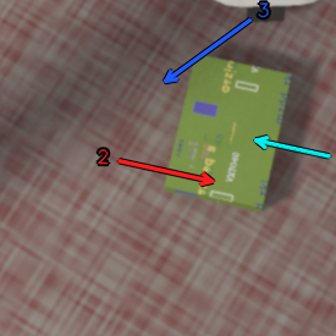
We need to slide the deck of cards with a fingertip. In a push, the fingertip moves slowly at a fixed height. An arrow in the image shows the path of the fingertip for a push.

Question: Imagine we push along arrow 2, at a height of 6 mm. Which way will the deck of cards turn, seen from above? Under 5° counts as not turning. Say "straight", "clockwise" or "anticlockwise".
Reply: anticlockwise
